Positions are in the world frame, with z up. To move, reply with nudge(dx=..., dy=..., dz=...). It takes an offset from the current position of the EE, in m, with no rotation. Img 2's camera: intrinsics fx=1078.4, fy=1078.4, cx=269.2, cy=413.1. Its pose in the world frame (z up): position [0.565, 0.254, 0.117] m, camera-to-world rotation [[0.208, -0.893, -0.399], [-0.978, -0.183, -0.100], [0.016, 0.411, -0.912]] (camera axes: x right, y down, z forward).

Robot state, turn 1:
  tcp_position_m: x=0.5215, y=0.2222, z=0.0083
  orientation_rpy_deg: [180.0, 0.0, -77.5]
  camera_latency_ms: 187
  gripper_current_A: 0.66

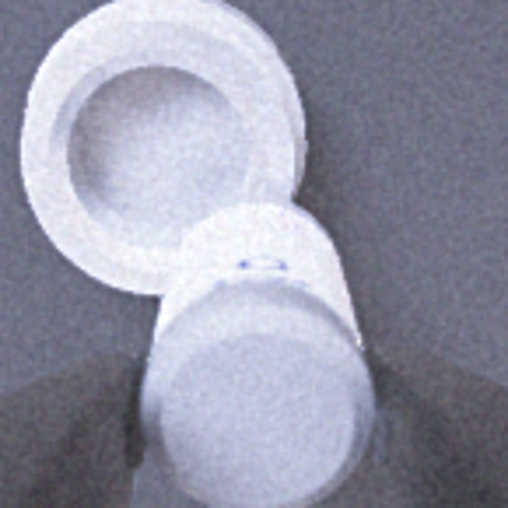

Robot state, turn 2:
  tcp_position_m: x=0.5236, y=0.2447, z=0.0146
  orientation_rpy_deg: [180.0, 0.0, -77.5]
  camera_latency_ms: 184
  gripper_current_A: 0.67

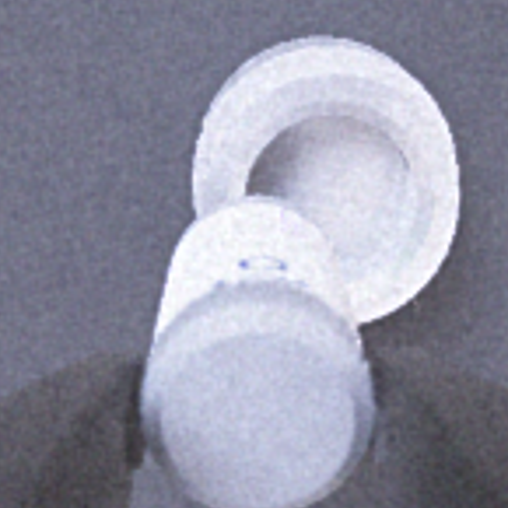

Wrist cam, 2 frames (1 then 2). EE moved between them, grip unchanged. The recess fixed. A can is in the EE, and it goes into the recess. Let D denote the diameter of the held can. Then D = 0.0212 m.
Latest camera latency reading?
184 ms
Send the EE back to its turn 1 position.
nudge(dx=-0.0021, dy=-0.0225, dz=-0.0063)
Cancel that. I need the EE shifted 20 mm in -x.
nudge(dx=-0.0200, dy=0.0000, dz=0.0000)
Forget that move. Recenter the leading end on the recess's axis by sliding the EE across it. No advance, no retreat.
nudge(dx=0.0090, dy=-0.0082, dz=0.0000)
